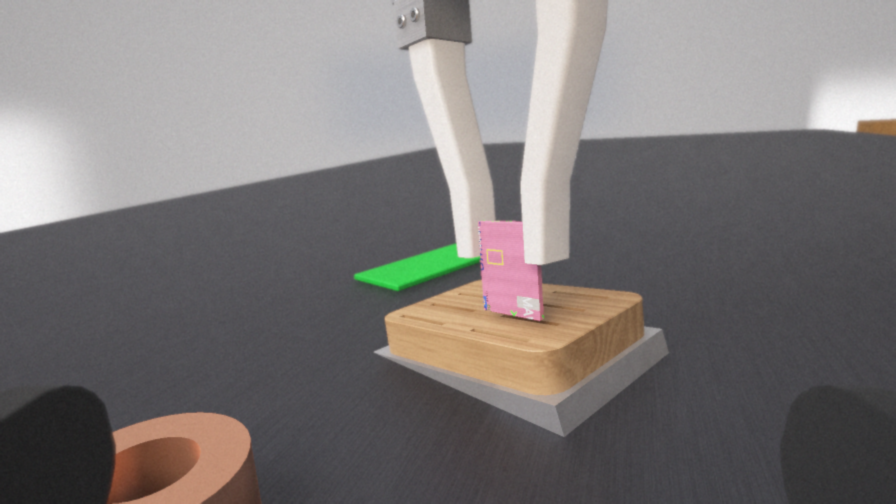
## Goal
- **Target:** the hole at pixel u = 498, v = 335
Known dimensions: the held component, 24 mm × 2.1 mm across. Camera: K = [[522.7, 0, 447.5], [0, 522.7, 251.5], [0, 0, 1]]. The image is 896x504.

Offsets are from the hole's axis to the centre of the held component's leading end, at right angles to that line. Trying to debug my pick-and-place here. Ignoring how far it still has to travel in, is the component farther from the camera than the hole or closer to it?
Farther
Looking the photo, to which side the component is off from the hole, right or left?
Right
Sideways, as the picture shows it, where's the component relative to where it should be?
Too far right
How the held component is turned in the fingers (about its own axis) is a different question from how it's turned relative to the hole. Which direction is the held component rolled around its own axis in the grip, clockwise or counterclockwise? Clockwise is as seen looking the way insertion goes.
counterclockwise
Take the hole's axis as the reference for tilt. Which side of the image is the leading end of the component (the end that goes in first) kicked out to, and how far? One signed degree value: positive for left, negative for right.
3°
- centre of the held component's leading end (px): (512, 314)
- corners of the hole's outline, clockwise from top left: (469, 330), (474, 328), (531, 339), (526, 342)
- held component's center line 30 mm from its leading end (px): (507, 227)
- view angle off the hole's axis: 70°
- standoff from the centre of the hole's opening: 3.3 mm
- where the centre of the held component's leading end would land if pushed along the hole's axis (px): (513, 323)
